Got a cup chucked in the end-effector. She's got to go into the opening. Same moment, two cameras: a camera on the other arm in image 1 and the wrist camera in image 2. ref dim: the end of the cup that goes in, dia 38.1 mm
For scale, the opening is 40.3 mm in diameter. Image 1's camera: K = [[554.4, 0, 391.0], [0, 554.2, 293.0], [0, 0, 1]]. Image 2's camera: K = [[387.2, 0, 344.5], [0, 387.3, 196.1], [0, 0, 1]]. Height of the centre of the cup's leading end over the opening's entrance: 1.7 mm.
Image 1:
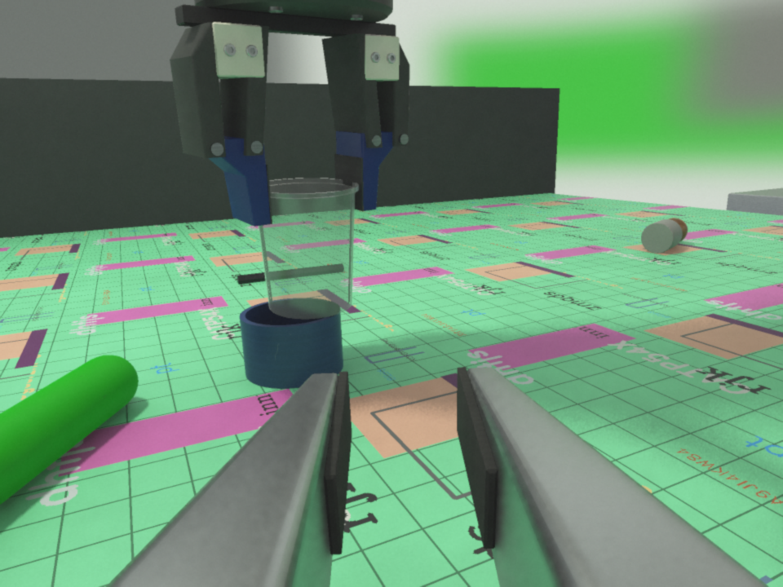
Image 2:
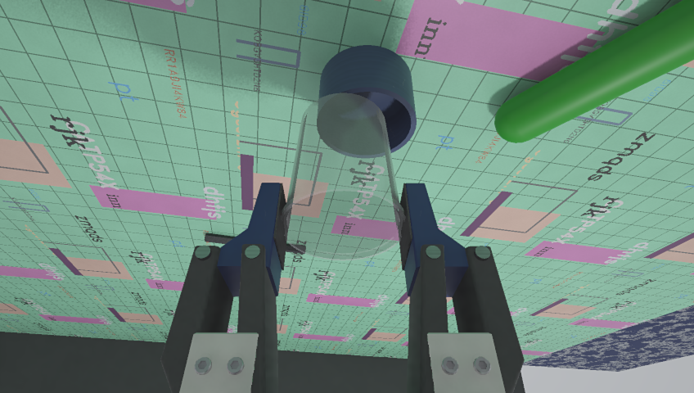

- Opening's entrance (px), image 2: (366, 126)
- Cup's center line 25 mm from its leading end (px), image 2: (343, 169)
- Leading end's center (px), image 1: (310, 303)
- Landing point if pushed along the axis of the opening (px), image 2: (343, 125)
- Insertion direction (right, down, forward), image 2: [0.02, -0.83, 0.56]
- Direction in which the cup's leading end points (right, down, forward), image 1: [0.00, 0.94, 0.33]
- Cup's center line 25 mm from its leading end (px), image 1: (308, 251)
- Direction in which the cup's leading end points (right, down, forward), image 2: [0.00, -0.78, 0.62]
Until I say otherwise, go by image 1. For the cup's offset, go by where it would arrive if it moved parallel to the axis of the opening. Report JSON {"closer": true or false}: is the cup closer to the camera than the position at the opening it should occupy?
{"closer": false}
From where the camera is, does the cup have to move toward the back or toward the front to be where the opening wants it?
front
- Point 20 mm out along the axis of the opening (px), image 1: (287, 268)
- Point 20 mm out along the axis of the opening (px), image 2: (366, 160)
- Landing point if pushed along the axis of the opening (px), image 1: (311, 307)
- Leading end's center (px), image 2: (343, 128)
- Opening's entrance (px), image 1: (290, 311)
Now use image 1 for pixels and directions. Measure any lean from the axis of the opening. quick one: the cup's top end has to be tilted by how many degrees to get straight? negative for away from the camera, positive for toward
-4°
